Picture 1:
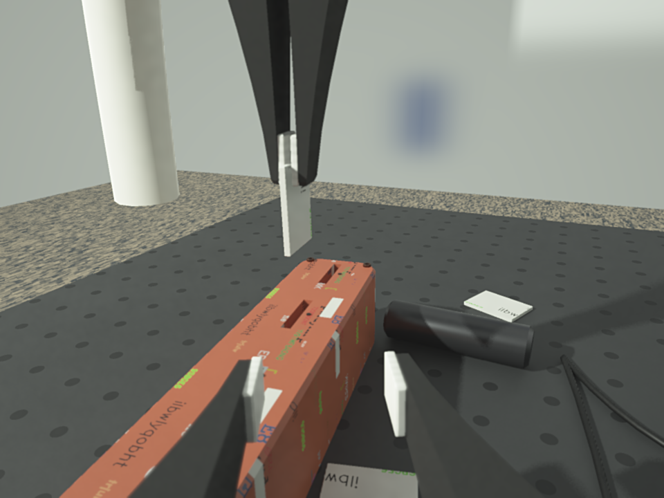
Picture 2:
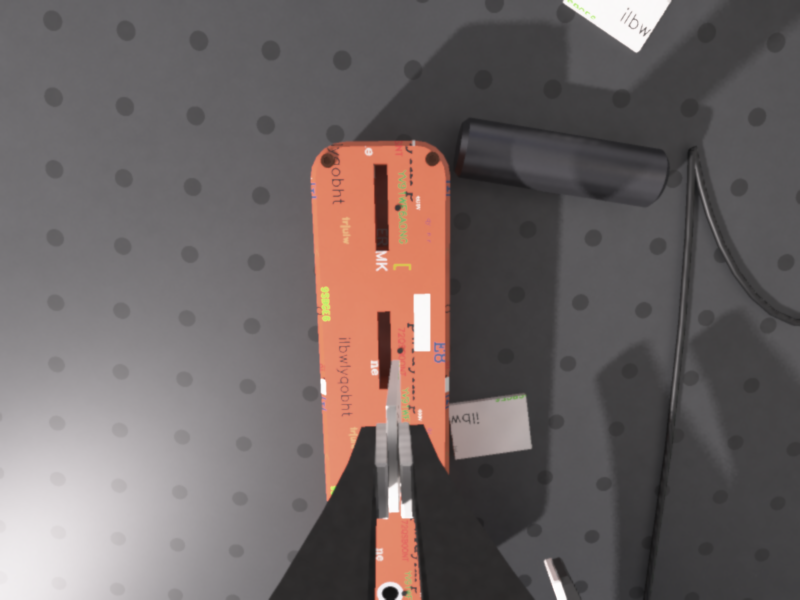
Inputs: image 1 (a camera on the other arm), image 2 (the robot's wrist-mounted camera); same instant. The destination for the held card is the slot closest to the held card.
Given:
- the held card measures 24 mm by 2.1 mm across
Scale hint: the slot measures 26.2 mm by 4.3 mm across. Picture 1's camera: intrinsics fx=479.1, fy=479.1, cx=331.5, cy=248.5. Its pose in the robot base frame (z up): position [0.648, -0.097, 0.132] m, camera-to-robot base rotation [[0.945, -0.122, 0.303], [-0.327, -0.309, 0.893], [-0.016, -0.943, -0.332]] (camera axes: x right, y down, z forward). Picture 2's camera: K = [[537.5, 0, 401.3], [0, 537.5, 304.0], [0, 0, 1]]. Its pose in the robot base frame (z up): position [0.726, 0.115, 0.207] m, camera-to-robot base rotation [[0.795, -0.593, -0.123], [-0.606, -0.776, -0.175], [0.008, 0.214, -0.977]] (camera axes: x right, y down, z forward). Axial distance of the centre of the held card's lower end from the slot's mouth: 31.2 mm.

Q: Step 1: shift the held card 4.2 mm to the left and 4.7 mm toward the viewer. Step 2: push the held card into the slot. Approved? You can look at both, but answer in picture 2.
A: Yes. It's already straight, so go ahead.
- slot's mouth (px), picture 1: (297, 313)
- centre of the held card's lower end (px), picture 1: (299, 246)
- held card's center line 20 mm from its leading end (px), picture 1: (296, 195)
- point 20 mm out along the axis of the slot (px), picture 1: (295, 268)
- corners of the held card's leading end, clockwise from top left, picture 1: (284, 256), (307, 237), (312, 238), (290, 256)
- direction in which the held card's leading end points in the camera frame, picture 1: [0.04, 0.95, 0.30]
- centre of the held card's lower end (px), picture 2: (397, 403)
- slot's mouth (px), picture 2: (384, 350)
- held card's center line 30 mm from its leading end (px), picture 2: (393, 455)
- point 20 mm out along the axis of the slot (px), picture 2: (383, 371)
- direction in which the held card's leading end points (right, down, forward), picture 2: [0.02, -0.19, 0.98]
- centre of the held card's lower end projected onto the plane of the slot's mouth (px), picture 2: (397, 365)
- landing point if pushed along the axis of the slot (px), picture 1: (302, 319)
